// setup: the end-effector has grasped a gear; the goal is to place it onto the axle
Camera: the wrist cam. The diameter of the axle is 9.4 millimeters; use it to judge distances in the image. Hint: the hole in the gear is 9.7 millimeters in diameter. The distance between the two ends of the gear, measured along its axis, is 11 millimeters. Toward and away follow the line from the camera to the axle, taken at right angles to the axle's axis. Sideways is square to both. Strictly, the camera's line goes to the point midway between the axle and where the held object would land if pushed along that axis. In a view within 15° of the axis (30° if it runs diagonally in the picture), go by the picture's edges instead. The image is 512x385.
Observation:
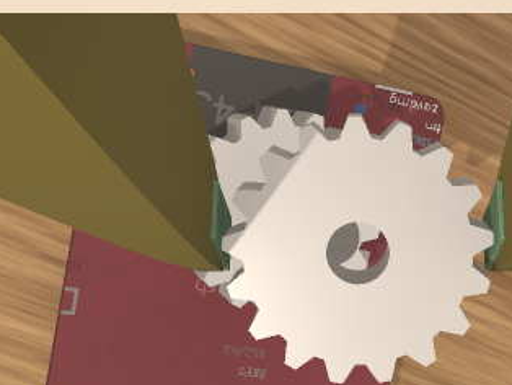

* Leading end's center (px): (357, 241)
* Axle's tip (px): (334, 238)
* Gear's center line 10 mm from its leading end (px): (357, 251)
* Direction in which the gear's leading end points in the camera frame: [0.00, -0.15, 0.99]
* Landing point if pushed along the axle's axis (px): (334, 230)

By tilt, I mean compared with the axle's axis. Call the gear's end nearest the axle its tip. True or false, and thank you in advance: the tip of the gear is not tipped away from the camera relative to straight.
False

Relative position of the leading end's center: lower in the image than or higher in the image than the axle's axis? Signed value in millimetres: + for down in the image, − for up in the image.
-1.3

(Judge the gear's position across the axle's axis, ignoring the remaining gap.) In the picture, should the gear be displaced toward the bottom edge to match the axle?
Yes

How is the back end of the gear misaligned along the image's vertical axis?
Tilted down

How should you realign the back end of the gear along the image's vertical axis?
Tilt it up
